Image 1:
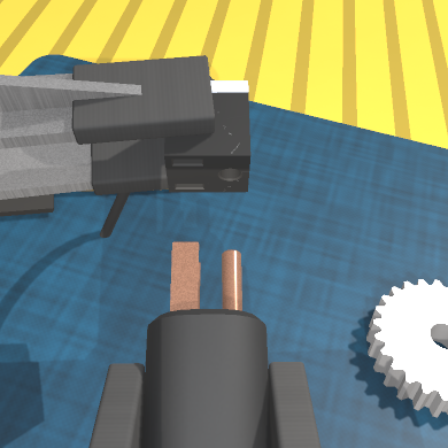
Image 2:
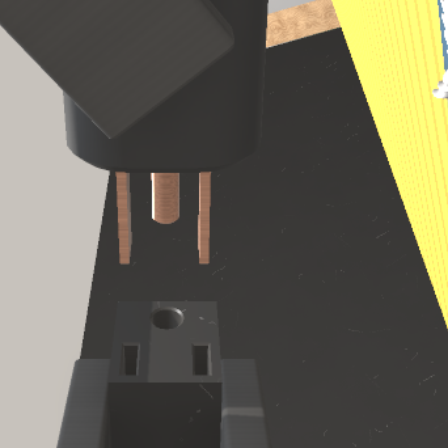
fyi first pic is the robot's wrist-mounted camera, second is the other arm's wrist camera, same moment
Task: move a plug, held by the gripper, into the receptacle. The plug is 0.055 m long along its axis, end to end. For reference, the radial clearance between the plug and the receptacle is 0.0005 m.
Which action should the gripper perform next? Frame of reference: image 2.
It's lined up and straight, so guide it straight in.
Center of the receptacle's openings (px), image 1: (208, 174)
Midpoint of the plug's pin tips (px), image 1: (207, 252)
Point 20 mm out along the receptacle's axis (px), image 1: (207, 244)
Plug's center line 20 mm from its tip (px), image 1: (207, 332)
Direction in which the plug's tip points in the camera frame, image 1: [-0.01, -0.87, 0.50]
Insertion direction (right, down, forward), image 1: [-0.01, -0.87, 0.50]
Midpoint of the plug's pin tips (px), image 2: (165, 236)
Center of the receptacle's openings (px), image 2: (166, 338)
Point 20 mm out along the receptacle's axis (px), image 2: (165, 247)
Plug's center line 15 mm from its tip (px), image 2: (164, 158)
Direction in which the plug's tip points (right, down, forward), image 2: [0.00, 0.90, 0.43]
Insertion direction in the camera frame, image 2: [0.00, 0.90, 0.43]
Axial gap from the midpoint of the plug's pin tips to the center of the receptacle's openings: 22 mm
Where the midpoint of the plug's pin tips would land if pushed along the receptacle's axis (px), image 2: (166, 338)
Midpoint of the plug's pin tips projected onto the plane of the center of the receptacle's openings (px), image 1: (208, 174)
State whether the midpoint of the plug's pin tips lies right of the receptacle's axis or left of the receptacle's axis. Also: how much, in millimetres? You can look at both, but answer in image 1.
0 mm
